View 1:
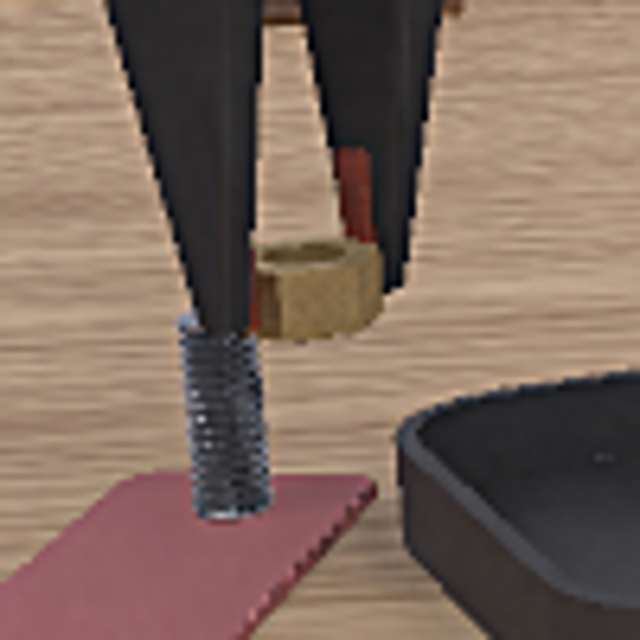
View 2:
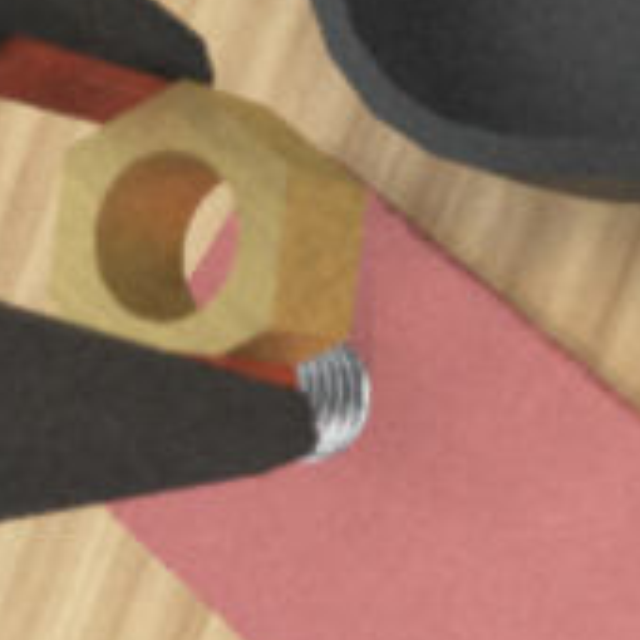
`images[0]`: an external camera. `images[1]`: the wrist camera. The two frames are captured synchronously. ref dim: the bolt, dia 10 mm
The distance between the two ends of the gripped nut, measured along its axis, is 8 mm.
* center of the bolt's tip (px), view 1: (216, 315)
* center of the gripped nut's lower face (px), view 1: (307, 323)
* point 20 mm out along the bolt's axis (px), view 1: (201, 153)
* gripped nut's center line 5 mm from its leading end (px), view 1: (304, 283)
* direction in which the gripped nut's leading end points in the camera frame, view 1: [0.03, 0.96, 0.27]
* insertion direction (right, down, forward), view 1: [0.03, 0.96, 0.27]
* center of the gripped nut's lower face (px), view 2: (252, 253)
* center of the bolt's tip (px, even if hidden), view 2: (98, 374)
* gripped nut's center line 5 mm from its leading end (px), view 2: (202, 243)
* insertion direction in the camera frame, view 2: [0.35, 0.03, 0.94]
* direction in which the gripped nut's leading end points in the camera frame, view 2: [0.35, 0.03, 0.94]
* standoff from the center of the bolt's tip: 0.4 mm
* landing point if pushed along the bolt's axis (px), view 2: (255, 254)
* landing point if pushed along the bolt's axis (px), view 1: (308, 326)

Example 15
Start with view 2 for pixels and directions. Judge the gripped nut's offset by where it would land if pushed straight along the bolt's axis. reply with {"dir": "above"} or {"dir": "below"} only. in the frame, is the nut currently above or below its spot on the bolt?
{"dir": "above"}

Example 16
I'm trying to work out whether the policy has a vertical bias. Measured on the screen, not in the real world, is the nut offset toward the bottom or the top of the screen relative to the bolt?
Top

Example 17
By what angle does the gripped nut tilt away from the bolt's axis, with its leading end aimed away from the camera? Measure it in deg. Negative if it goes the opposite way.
0.0

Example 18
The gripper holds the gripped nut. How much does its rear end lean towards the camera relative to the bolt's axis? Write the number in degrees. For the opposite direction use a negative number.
0.0

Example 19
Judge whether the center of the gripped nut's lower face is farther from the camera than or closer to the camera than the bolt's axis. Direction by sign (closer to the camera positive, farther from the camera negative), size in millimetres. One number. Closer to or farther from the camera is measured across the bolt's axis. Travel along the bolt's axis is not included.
10.7

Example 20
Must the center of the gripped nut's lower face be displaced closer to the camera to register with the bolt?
no
